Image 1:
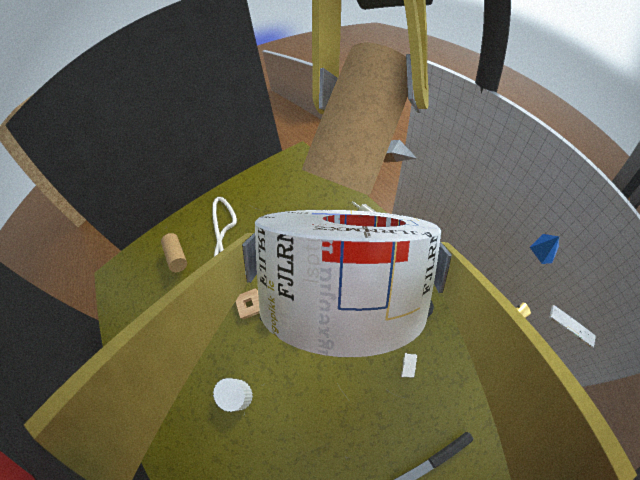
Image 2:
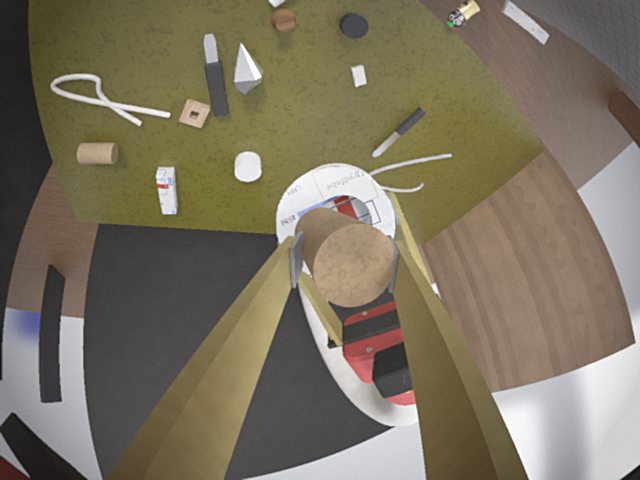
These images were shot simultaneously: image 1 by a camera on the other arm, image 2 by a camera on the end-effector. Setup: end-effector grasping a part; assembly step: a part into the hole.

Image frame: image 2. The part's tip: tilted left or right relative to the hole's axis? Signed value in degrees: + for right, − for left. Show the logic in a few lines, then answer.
Tip at (321, 234)
50 mm back along its center line: (349, 260)
If it were straight, that would be at (307, 277)
The difference has a component of 38.0 px right
At about 2.69 px/mm, that's 38.0 / 2.69 = 14.1 mm
Its tail end leans asin(14.1 / 50) = 16° that way, so its tip points left
=> -16

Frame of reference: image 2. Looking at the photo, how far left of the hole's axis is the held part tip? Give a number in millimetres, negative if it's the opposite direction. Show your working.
Tip at (321, 234), hole at (344, 222)
Gap along the axis ≈ 14.9 mm
Pushed straight in, it lands at (323, 226)
Its miss has a component of 19.3 px left
Scale that way ≈ 1.65 px/mm
Offset = 19.3 / 1.65 = 11.7 mm
=> 11.7

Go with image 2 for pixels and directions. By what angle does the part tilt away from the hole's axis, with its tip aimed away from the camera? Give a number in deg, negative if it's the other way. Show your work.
Tip at (321, 234)
50 mm back along its center line: (349, 260)
If it were straight, that would be at (307, 277)
The difference has a component of 21.0 px toward the camera
At about 2.39 px/mm, that's 21.0 / 2.39 = 8.8 mm
Its tail end leans asin(8.8 / 50) = 10° that way, so its tip points away from the camera
=> 10

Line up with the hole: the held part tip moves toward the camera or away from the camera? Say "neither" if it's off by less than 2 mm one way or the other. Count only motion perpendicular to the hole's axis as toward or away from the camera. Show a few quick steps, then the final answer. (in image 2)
Image 2: tip at (321, 234), hole at (344, 222)
Image 1: tip at (335, 181), hole at (364, 219)
Let g be the gap along the axis, d the offset away from image 2's camera, and s the offset to the right in image 2
s ≈ -11.8 mm
In image 2 it looks 7.1 mm out along the axis: 0.28 g + 0.95 d + 0.13 s = 7.1
In image 1 it looks 15.1 mm out along the axis: 0.99 g - 0.11 d - 0.07 s = 15.1
Solving: g = 14.9 mm, d = 4.7 mm
=> toward
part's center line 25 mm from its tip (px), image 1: (357, 127)
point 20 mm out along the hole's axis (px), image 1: (366, 170)
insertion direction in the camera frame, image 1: [-0.02, 0.97, 0.22]
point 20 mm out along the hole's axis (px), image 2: (343, 233)
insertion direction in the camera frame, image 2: [0.10, -0.35, 0.93]
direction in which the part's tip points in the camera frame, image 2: [-0.21, -0.22, 0.95]
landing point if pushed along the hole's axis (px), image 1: (334, 217)
